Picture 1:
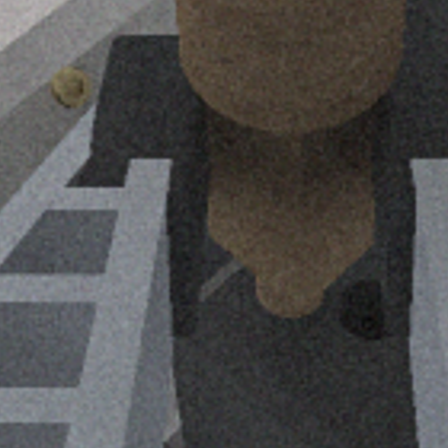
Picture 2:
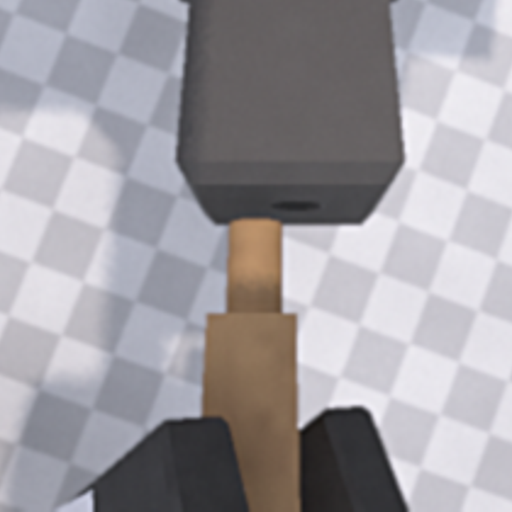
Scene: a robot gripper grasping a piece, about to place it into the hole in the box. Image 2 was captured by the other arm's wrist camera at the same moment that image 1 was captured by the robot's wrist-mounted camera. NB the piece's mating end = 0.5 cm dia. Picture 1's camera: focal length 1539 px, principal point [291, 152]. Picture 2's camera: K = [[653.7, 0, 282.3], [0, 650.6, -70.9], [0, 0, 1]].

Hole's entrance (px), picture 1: [372, 309]
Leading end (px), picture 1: [290, 289]
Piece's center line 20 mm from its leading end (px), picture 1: [290, 142]
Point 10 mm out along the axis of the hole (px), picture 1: [378, 243]
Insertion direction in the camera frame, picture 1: [0.00, 0.55, 0.84]
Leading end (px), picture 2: [255, 223]
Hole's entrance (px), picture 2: [297, 206]
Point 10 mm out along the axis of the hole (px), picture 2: [298, 320]
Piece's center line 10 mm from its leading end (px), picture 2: [253, 351]
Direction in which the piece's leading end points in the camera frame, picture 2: [0.00, -0.84, 0.55]
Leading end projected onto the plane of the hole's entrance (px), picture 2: [256, 196]
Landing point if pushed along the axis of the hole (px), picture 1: [290, 304]

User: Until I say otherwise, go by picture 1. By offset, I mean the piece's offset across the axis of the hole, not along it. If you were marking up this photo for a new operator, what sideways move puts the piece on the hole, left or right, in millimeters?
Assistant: Right, 6.2 mm

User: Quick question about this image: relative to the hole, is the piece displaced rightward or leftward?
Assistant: It's displaced leftward.

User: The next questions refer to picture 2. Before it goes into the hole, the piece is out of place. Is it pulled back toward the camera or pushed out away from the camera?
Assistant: Pulled back

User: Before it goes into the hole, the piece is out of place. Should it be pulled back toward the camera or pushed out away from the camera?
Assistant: Pushed out
